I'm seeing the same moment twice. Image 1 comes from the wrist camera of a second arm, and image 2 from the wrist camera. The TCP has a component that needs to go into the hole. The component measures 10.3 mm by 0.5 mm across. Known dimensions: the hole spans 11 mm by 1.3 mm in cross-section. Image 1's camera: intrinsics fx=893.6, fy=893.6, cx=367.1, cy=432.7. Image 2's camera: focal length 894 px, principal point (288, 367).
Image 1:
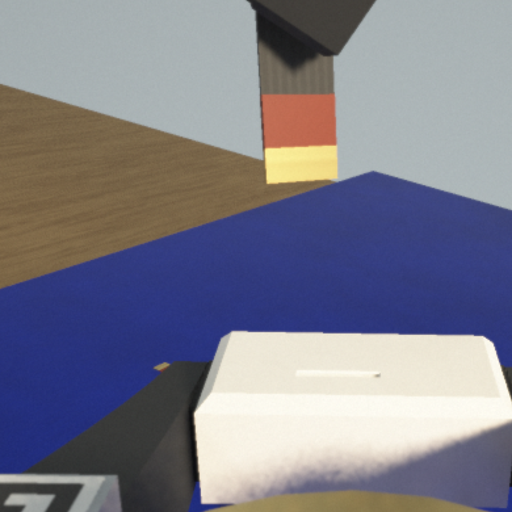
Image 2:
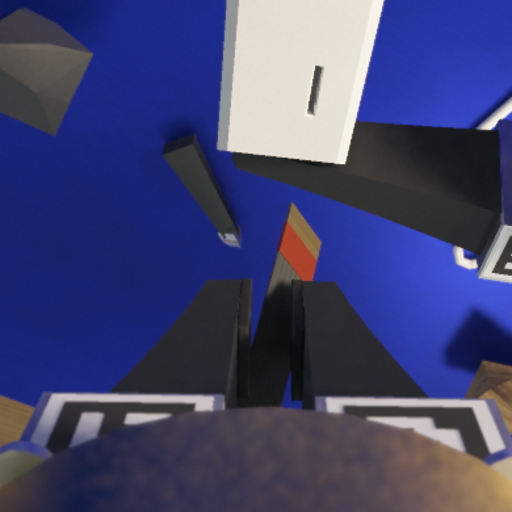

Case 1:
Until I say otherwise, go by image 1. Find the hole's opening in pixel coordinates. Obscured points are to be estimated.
(338, 373)

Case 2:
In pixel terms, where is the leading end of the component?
(302, 180)

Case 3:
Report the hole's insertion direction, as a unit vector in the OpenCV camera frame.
[-0.02, 0.88, 0.48]

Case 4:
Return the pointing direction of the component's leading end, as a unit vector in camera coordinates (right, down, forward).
[0.02, 0.94, 0.34]

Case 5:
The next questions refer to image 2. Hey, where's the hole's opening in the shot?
(314, 92)

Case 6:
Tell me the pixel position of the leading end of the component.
(305, 223)

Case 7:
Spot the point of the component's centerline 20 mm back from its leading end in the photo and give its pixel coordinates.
(280, 322)

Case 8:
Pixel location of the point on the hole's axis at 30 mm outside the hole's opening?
(309, 222)

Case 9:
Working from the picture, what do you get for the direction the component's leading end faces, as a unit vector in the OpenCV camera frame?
[0.20, -0.84, 0.50]

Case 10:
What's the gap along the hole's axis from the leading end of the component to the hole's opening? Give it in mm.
26 mm

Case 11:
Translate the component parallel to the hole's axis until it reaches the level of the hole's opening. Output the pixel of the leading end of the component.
(310, 112)

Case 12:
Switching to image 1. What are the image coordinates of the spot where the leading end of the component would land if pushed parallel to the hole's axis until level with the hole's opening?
(304, 372)

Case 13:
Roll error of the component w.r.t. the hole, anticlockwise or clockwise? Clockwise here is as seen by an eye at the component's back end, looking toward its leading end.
Anticlockwise

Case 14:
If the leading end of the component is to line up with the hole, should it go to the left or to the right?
Right

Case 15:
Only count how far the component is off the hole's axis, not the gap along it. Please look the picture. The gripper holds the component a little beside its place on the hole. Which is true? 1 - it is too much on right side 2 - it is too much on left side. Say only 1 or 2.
2

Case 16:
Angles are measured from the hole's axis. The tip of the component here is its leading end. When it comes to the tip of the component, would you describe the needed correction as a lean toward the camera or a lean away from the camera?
Away

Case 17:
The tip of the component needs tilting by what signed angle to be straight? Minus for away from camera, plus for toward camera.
-9°

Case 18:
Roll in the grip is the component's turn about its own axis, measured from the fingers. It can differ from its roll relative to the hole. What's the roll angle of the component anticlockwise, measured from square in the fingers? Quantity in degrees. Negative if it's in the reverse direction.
31

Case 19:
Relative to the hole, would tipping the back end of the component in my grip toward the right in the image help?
Yes

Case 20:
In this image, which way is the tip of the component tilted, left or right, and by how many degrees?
Right, 2 degrees

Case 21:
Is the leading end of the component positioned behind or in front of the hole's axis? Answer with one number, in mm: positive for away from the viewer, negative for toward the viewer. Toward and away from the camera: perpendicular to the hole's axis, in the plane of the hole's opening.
0

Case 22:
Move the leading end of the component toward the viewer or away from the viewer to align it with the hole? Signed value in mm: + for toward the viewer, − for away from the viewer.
0
